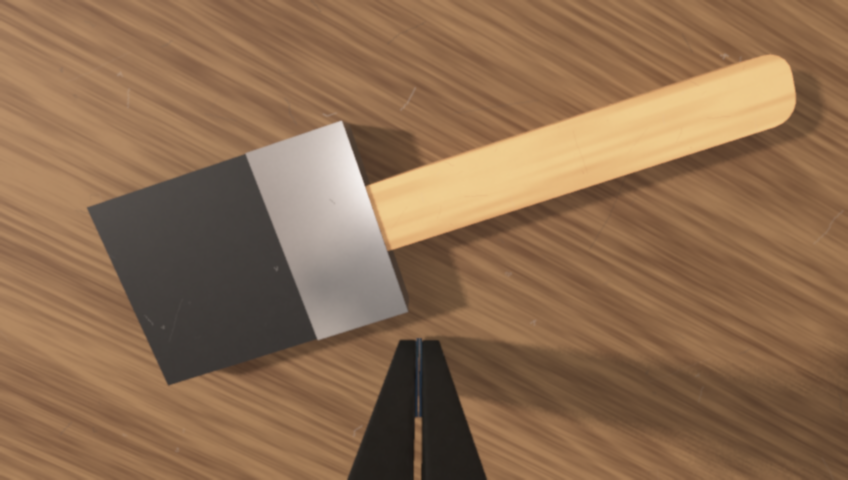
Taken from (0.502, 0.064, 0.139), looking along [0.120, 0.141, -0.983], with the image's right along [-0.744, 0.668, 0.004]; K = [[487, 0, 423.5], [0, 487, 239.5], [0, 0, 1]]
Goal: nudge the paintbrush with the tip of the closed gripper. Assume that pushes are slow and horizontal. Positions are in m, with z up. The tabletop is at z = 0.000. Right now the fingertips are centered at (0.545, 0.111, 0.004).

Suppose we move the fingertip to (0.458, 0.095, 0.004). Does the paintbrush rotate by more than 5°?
Yes

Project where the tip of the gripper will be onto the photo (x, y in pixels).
(618, 127)
